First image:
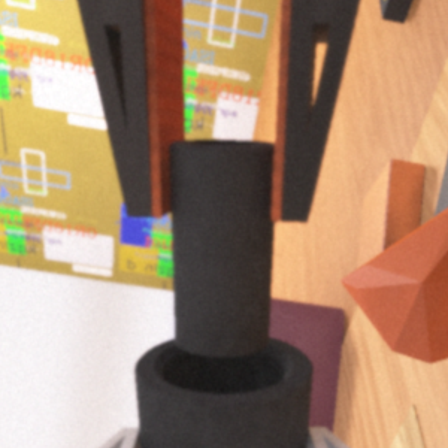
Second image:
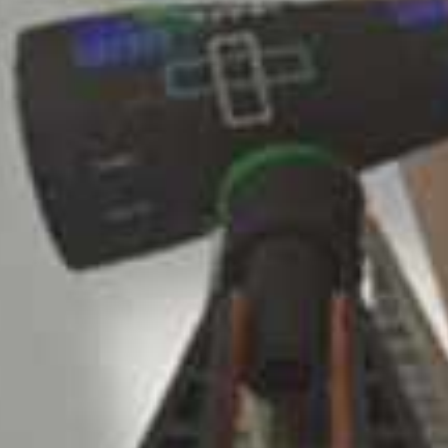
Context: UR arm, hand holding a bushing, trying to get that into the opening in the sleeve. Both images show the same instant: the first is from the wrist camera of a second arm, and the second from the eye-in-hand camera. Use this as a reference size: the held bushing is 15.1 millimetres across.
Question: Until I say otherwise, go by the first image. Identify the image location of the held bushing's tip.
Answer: [221, 340]

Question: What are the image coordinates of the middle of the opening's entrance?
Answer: [223, 363]

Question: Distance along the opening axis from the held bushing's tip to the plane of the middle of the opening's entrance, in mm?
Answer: 2.0 mm

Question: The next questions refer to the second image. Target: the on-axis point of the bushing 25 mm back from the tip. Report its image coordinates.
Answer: [286, 363]

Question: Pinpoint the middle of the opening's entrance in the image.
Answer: [292, 280]

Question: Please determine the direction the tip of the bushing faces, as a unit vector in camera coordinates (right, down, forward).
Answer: [-0.01, -0.48, 0.88]

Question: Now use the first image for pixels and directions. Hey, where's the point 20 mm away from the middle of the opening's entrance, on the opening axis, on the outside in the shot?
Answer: [223, 228]

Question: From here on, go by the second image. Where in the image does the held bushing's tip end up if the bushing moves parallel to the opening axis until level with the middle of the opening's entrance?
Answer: [287, 262]

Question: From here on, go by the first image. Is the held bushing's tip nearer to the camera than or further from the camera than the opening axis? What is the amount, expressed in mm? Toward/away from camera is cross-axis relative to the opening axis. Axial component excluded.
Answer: Further, 4.5 mm

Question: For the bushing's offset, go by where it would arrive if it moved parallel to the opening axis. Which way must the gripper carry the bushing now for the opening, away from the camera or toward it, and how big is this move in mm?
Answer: Toward the camera, 4.5 mm.

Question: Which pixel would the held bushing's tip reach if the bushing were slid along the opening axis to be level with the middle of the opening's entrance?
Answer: [221, 352]

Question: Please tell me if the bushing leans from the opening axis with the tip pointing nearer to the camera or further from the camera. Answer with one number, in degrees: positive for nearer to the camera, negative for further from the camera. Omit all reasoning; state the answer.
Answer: 2

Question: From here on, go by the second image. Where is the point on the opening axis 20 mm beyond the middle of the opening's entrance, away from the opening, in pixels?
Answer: [291, 355]

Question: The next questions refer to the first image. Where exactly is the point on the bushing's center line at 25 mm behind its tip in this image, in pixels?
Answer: [223, 167]

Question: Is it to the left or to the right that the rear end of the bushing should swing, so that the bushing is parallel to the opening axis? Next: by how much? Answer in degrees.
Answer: Left, 1 degree

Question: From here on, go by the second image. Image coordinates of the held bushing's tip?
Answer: [287, 269]
